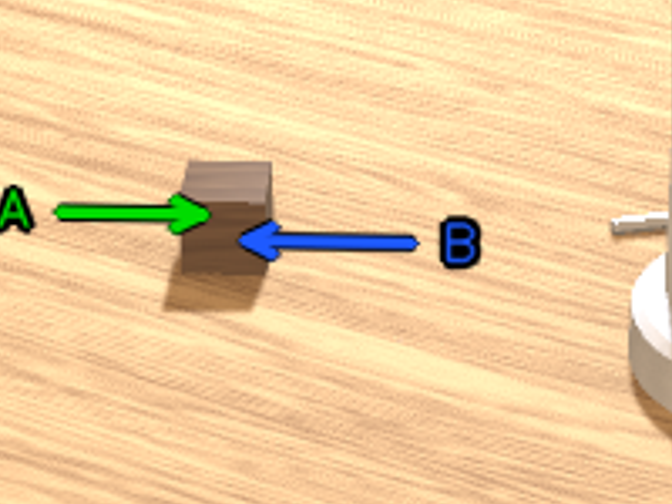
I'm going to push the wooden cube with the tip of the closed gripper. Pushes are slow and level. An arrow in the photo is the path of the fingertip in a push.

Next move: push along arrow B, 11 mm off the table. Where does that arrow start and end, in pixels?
From (411, 243) to (246, 240)

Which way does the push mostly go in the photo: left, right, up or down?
left

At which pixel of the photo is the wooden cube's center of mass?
(227, 217)

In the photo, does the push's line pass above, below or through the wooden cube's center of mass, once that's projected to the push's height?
Below it

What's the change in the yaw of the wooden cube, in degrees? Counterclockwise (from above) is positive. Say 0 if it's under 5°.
-22
